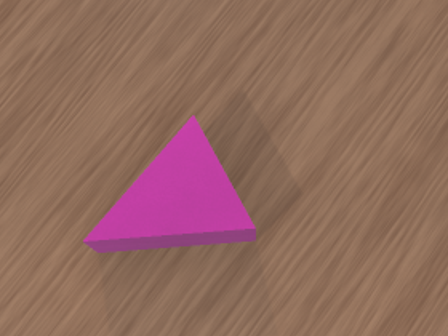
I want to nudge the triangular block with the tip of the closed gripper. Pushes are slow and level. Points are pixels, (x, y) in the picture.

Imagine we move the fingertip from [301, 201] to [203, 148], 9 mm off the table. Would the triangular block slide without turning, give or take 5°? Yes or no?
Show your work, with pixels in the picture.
In the picture, it goes mostly left.
The center of mass is at [181, 201].
The push's line passes above the center of mass.
Pushing left, above the center of mass, turns it counterclockwise.
Answer: No
